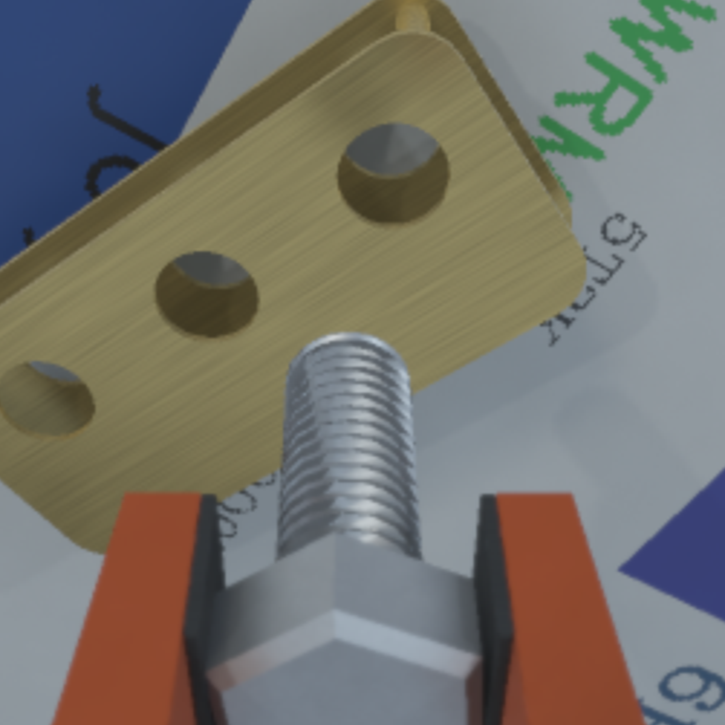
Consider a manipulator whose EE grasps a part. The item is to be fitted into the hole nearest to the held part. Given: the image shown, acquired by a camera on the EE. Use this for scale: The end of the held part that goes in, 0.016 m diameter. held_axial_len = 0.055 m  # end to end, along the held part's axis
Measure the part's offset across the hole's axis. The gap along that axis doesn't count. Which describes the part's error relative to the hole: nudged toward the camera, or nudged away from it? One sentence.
It's nudged away from the camera.

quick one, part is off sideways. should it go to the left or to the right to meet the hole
to the right

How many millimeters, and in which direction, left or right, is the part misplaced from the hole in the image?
6.9 mm, left
